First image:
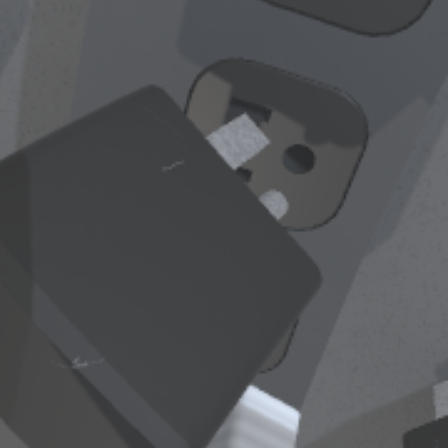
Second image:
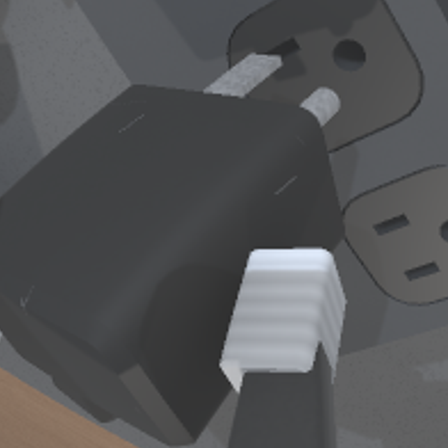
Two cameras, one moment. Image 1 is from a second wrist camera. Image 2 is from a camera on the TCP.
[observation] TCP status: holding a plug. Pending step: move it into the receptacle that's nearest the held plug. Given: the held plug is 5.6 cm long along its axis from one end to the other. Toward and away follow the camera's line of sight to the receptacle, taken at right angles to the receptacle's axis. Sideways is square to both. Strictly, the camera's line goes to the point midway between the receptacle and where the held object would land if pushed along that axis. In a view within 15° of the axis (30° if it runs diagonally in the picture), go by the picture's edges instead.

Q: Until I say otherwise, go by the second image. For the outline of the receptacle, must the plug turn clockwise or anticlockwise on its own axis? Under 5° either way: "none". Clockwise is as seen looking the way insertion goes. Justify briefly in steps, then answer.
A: Across its tip, its midline runs from (291, 56) to (307, 130)
Matched to the receptacle, that would run from (277, 58) to (321, 129)
So it's rolled about 26° clockwise
Answer: anticlockwise

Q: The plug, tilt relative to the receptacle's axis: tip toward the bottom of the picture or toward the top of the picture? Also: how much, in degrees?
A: up, 7°

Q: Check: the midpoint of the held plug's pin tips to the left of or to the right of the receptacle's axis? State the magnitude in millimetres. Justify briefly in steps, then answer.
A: Tip at (299, 94), receptacle at (321, 69)
Gap along the axis ≈ 9.8 mm
Pushed straight in, it lands at (318, 72)
Its miss has a component of 3.7 px to the left
Scale that way ≈ 5.32 px/mm
Offset = 3.7 / 5.32 = 0.7 mm
Answer: left, 0.7 mm

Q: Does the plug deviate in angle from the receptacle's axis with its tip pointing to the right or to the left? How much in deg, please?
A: right, 17°

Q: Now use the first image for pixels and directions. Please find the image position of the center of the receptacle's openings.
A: (267, 149)

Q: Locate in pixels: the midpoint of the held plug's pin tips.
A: (252, 176)

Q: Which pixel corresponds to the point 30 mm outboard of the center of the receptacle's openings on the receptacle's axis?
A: (234, 246)

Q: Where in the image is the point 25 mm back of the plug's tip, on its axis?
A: (170, 243)

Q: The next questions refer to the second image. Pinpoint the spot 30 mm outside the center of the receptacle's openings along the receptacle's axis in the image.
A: (255, 149)

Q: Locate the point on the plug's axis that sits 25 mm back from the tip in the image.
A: (201, 186)

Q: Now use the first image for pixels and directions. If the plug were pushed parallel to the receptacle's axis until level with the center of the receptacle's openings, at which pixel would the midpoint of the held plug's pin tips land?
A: (262, 149)

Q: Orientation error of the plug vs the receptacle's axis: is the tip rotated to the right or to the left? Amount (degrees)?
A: right, 18°

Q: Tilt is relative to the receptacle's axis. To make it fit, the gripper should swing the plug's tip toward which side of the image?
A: Left
